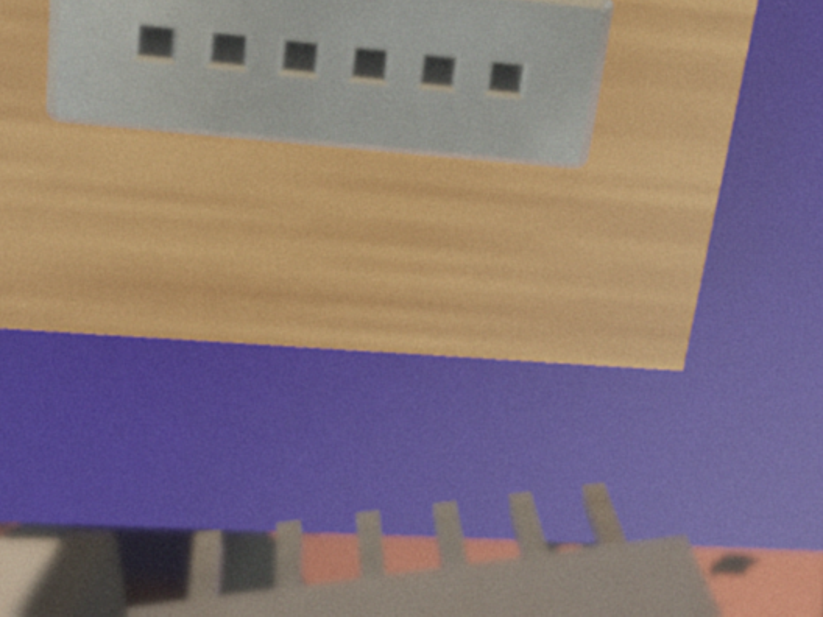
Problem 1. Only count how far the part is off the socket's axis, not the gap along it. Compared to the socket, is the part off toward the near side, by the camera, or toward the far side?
Toward the far side, 12 mm.

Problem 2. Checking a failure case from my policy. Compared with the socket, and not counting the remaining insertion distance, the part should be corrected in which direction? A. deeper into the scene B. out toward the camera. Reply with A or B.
B

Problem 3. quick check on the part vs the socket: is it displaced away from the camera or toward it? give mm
away from the camera, 12 mm

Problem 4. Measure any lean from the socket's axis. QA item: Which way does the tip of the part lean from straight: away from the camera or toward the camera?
The tip leans 10° away from the camera.

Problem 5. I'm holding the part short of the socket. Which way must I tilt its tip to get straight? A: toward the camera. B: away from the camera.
A

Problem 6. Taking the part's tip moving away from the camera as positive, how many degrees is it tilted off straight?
10°

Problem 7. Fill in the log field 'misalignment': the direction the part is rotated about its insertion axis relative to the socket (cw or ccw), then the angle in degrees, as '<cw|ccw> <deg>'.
ccw 8

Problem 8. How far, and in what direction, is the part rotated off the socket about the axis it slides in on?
8 degrees counterclockwise

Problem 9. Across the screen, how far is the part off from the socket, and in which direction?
3 mm to the right

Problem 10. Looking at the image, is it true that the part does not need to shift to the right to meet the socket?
Yes

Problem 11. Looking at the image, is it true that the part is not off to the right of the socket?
No

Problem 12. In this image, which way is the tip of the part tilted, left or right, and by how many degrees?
Left, 4 degrees

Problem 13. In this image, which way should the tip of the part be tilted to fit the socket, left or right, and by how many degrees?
Right, 4 degrees

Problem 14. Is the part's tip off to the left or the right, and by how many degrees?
The left, 4°
